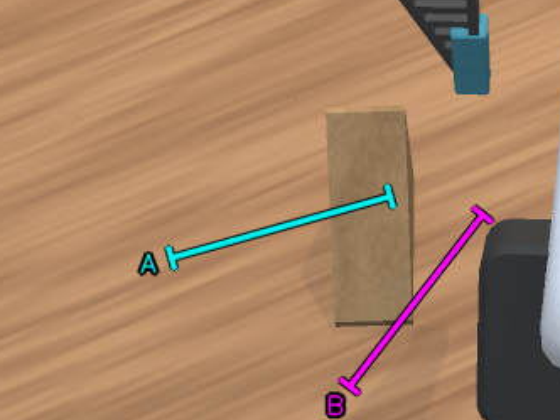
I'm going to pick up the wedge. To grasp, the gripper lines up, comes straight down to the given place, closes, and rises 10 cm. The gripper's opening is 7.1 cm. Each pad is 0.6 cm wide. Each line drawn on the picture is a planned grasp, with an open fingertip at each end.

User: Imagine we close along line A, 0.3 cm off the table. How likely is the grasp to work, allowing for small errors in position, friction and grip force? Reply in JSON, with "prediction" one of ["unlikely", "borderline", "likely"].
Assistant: {"prediction": "unlikely"}
